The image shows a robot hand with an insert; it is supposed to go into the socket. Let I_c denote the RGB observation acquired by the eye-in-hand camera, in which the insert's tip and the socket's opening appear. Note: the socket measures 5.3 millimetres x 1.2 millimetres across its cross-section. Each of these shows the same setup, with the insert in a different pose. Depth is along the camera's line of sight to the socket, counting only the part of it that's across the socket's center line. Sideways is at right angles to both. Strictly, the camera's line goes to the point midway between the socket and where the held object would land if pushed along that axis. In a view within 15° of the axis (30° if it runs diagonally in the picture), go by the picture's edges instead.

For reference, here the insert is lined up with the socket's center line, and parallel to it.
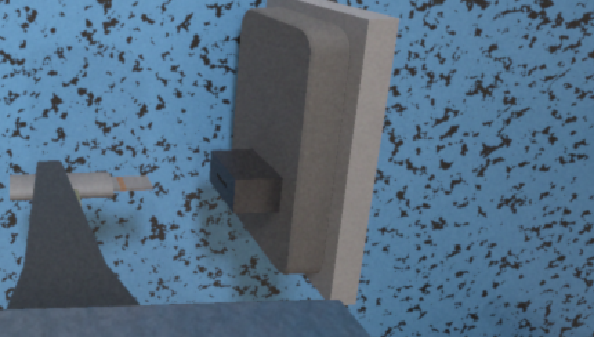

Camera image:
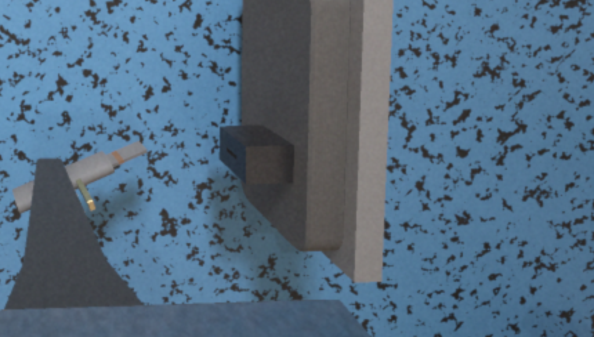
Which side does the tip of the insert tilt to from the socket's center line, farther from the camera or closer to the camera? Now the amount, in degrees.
farther, 1°

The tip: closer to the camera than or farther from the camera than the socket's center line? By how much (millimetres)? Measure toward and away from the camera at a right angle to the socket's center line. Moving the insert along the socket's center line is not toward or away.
farther, 5 mm

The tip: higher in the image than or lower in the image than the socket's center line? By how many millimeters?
higher, 3 mm

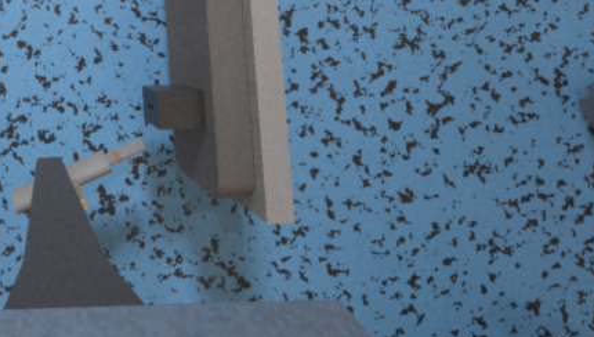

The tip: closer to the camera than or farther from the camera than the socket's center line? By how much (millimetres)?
farther, 3 mm

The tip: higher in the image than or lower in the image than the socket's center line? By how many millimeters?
lower, 10 mm

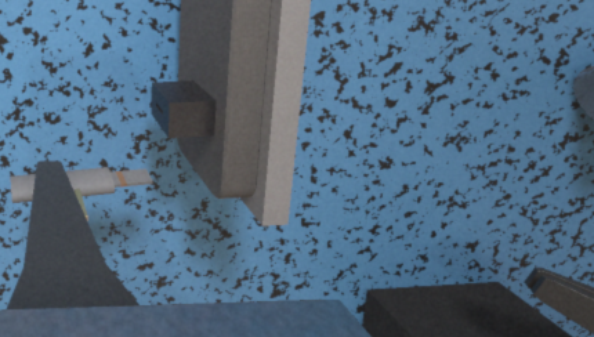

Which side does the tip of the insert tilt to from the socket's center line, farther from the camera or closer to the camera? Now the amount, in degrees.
farther, 2°

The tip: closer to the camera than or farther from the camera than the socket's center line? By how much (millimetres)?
farther, 7 mm

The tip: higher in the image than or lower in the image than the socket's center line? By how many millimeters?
lower, 17 mm

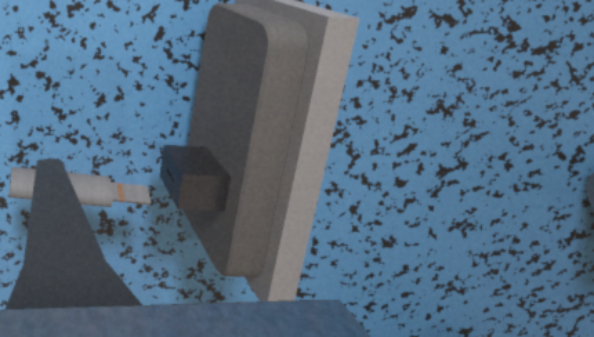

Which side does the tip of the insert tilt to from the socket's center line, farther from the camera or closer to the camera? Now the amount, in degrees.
farther, 2°

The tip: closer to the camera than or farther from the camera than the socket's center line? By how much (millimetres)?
farther, 7 mm

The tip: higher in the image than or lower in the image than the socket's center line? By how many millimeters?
lower, 5 mm

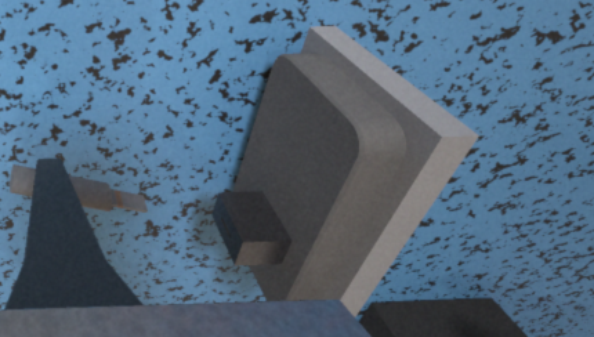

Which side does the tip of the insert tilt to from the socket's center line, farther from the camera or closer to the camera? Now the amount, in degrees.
farther, 12°

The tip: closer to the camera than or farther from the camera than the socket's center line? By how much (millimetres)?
farther, 4 mm

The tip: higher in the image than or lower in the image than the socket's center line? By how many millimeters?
higher, 6 mm

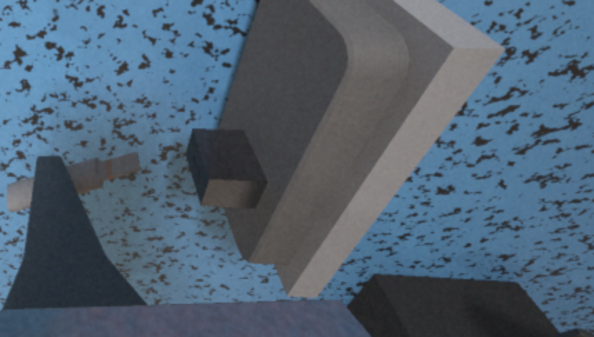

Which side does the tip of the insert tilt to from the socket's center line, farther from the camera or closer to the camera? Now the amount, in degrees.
closer, 26°

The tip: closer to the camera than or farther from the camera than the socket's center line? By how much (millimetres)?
farther, 5 mm

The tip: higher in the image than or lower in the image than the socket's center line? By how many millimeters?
higher, 1 mm
